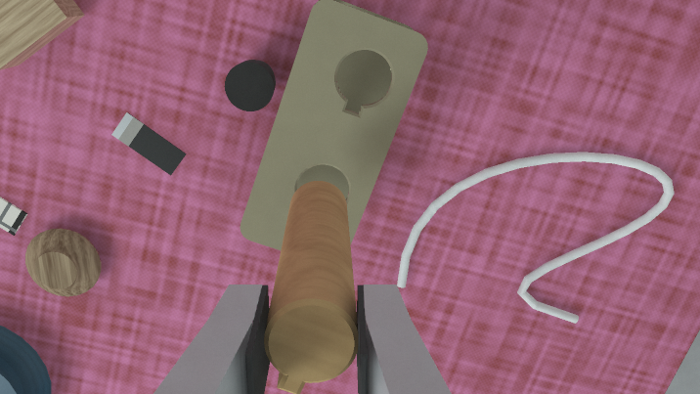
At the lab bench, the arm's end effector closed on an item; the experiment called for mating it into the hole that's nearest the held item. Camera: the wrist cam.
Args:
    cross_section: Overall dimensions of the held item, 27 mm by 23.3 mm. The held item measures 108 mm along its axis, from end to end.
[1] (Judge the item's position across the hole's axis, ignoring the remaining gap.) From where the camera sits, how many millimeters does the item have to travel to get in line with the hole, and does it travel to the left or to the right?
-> 1.4 mm, to the right

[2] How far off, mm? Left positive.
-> 1.4 mm

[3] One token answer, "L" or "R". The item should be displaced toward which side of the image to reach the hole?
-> R

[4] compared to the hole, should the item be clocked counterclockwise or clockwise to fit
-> counterclockwise

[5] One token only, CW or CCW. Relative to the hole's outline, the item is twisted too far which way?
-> CW

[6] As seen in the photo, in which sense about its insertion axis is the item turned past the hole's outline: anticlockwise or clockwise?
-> clockwise

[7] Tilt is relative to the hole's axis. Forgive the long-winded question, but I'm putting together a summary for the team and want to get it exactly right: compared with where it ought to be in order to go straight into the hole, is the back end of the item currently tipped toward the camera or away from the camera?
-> Toward

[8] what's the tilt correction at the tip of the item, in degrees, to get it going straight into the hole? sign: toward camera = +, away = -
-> +2°

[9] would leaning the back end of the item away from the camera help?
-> yes

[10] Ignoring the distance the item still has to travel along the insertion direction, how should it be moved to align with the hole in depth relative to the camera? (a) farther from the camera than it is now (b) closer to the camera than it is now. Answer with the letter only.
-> a
